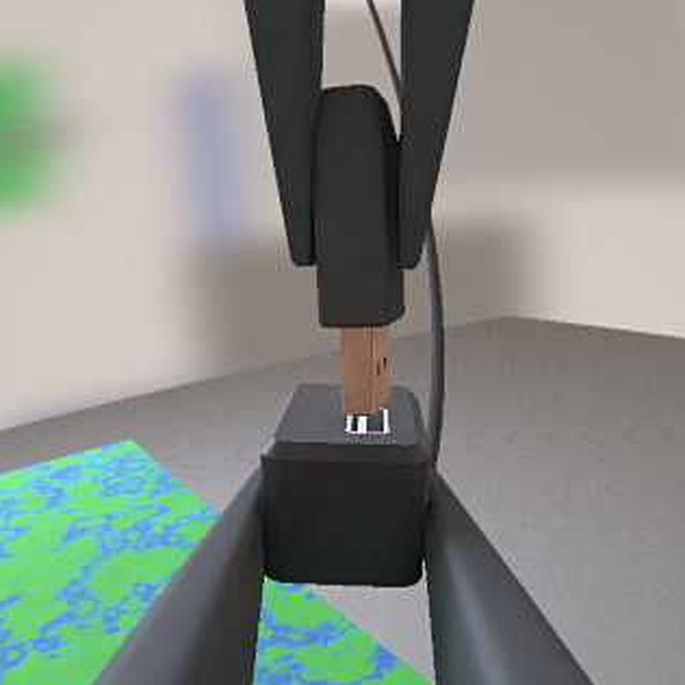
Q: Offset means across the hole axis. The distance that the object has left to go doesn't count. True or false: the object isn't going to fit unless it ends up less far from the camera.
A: False

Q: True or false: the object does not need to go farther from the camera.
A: False

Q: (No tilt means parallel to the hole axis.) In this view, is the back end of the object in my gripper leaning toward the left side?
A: Yes

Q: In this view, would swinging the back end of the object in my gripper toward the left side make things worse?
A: Yes

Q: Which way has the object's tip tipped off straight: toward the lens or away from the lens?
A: Toward the lens, by 3°.
